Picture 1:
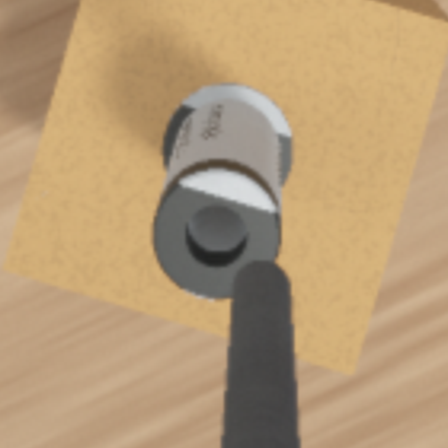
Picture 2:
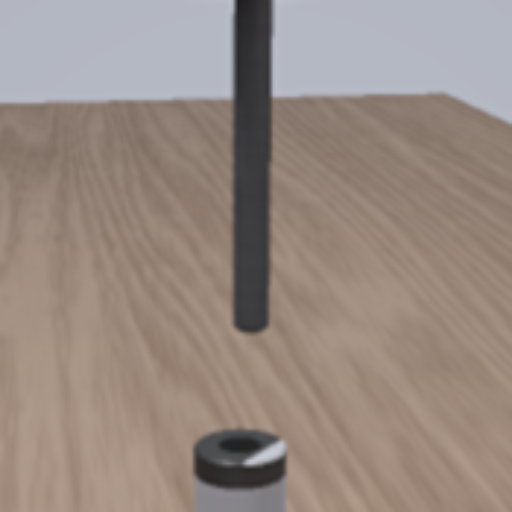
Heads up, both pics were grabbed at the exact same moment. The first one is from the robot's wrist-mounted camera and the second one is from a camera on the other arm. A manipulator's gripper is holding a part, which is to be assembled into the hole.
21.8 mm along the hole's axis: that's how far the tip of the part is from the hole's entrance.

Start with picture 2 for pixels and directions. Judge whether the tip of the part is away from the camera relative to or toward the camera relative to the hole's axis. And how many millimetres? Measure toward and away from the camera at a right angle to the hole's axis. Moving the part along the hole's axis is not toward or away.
6.4 mm toward

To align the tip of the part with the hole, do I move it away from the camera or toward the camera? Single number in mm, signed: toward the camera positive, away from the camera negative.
-6.4

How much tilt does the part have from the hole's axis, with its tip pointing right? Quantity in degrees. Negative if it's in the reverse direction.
-1

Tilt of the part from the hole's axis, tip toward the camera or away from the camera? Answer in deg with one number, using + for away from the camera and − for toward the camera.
1

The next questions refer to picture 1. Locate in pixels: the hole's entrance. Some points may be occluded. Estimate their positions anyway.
(216, 236)

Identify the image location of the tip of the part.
(261, 286)

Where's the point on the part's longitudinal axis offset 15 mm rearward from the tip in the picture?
(261, 360)

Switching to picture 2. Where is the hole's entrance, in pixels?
(240, 444)

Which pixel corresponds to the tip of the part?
(250, 329)

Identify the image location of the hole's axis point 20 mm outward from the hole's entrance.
(239, 328)

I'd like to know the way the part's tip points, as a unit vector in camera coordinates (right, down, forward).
[-0.01, 0.95, 0.30]

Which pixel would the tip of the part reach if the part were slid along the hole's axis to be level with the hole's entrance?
(251, 459)

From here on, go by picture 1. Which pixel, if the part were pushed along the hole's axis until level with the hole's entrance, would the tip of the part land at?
(263, 206)
